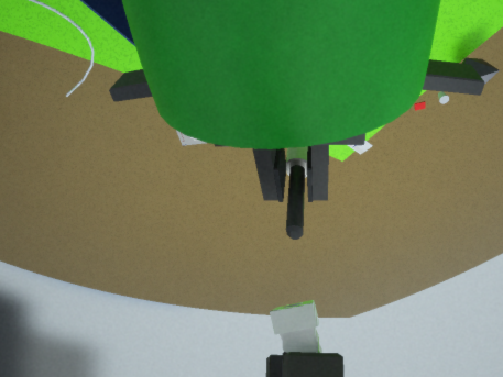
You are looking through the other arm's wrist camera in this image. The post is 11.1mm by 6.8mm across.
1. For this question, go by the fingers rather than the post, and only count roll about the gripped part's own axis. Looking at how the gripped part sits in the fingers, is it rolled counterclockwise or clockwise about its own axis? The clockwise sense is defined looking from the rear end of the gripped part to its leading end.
Counterclockwise
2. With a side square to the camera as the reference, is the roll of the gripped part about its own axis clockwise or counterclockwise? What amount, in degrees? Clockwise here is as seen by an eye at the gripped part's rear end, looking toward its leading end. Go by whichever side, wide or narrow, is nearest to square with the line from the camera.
Counterclockwise, 5.9°
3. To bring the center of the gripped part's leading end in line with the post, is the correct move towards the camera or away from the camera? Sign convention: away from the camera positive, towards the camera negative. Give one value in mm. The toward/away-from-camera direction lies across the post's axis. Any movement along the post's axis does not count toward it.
-10.9
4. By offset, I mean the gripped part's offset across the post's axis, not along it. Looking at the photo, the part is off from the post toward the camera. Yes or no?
No
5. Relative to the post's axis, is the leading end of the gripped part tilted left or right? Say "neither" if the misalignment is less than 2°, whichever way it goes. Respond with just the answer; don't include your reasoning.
Left
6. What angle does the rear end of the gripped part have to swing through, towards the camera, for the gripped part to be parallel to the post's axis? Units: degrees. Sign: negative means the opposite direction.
15.9
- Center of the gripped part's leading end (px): [293, 305]
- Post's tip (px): [294, 235]
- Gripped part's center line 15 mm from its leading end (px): [301, 340]
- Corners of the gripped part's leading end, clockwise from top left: [268, 311], [276, 307], [313, 299], [312, 302]
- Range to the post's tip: 12.3 cm
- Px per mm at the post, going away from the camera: 1.1
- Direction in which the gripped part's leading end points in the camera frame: [-0.22, -0.93, 0.29]
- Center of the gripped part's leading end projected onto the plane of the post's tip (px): [295, 246]
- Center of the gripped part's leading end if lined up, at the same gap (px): [291, 298]
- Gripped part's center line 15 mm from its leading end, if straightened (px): [292, 341]
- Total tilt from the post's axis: 21.3°
